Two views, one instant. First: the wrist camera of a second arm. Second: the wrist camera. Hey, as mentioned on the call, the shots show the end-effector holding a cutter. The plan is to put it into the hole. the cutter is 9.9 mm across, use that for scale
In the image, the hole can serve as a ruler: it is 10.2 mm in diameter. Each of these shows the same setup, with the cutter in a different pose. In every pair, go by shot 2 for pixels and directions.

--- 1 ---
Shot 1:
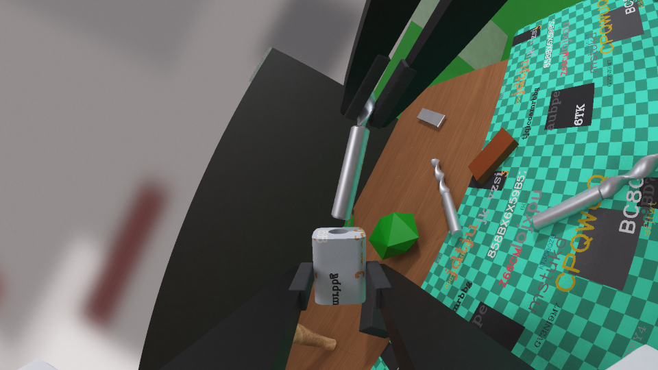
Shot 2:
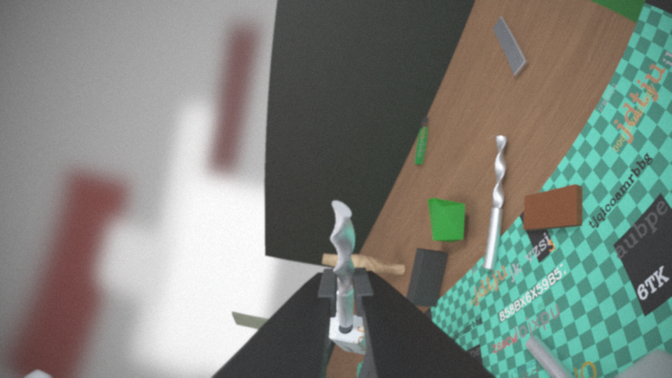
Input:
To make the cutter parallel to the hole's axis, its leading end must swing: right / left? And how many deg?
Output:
15.6 deg right
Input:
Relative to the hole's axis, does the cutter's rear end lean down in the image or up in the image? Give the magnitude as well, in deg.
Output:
0.8 deg up
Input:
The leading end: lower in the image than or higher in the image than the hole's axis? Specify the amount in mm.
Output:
2 mm higher
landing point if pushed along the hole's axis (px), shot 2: [348, 324]

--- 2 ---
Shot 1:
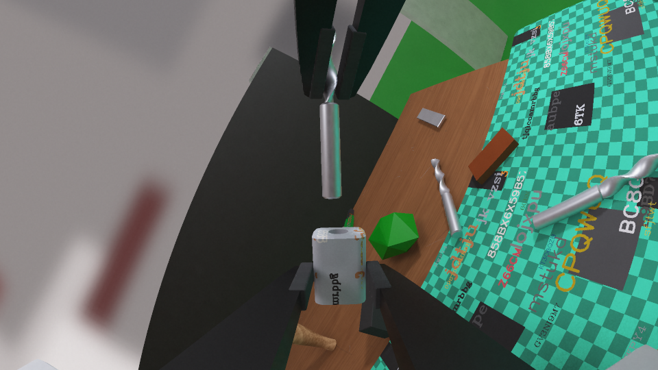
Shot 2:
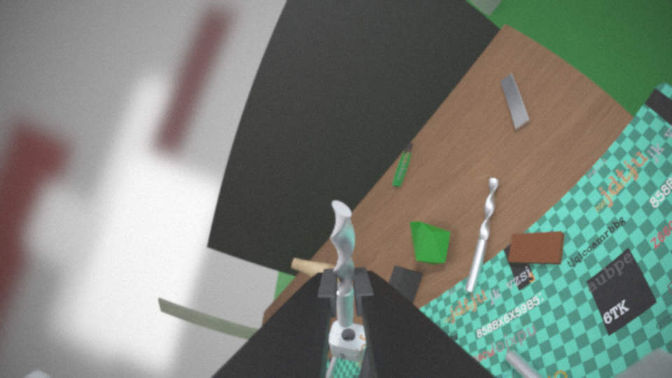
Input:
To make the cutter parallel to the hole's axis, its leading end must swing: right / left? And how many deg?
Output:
0.0 deg
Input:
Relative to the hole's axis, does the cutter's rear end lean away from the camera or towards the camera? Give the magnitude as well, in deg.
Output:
0.0 deg
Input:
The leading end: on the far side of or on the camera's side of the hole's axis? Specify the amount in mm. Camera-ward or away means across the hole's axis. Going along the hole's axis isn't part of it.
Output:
4 mm to the far side
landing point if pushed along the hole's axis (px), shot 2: [345, 329]

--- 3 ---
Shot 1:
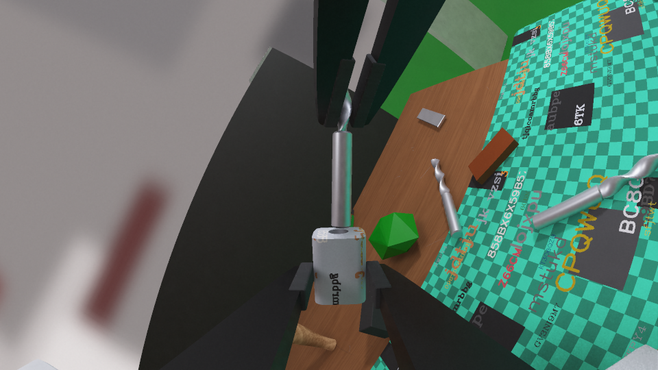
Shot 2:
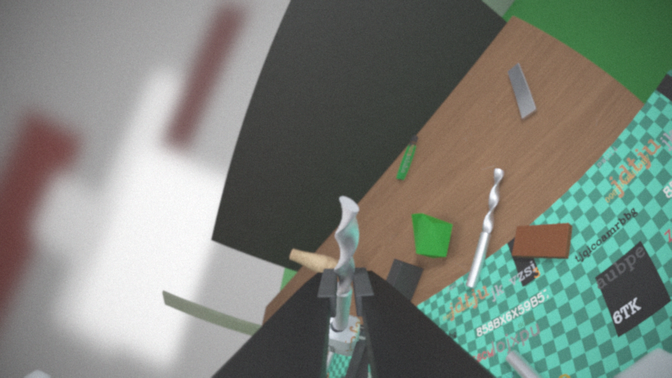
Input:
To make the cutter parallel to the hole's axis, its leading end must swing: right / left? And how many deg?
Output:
3.6 deg right
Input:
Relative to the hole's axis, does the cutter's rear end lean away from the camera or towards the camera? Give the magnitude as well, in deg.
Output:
2.2 deg away
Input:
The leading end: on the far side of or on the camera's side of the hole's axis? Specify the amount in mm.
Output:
0 mm
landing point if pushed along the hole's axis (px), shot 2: [340, 325]

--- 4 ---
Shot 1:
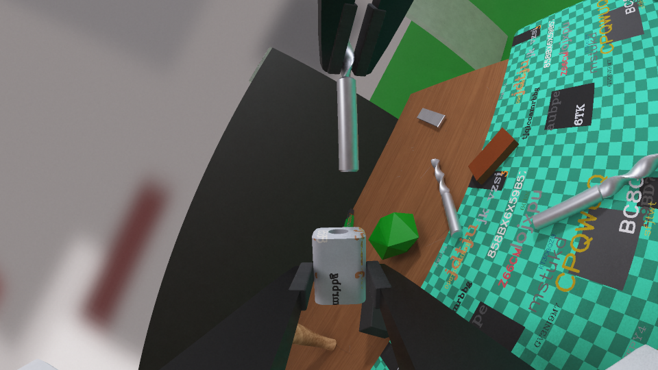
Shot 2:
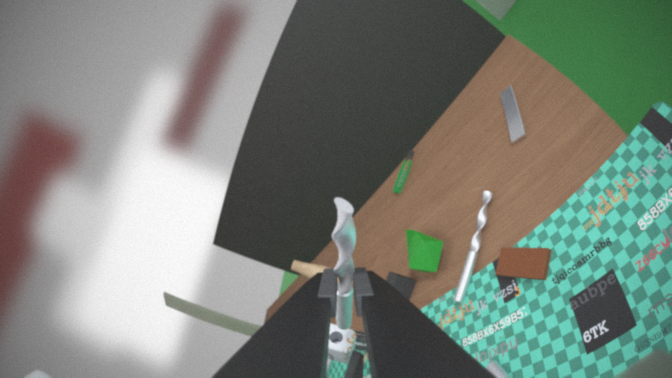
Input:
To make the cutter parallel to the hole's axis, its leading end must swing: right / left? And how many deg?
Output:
1.1 deg right
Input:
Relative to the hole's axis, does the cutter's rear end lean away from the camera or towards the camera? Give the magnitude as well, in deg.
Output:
1.8 deg away
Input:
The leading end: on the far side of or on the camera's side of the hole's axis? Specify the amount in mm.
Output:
1 mm to the camera's side
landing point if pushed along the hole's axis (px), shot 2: [344, 337]
